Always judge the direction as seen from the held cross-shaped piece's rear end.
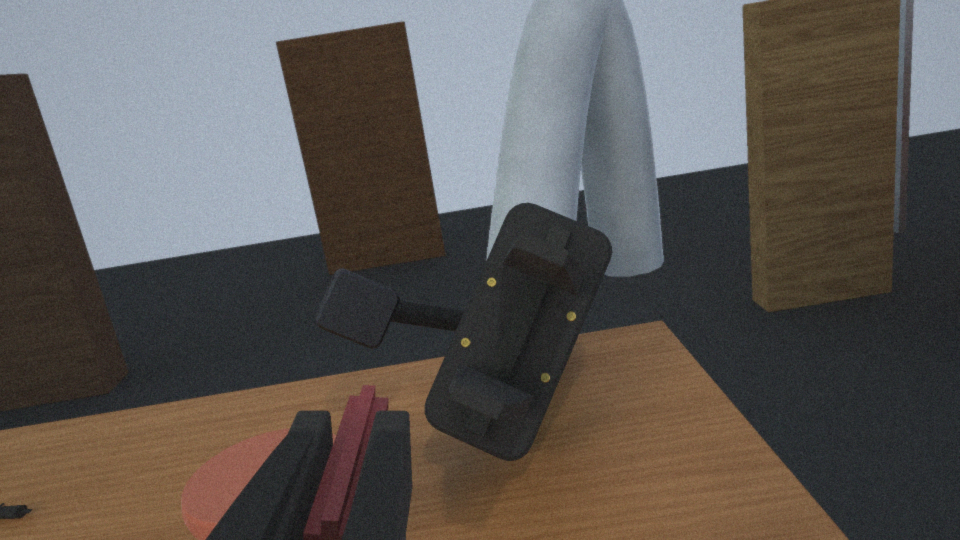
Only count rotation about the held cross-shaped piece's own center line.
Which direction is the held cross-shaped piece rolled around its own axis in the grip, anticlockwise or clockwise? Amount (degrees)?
4 degrees clockwise
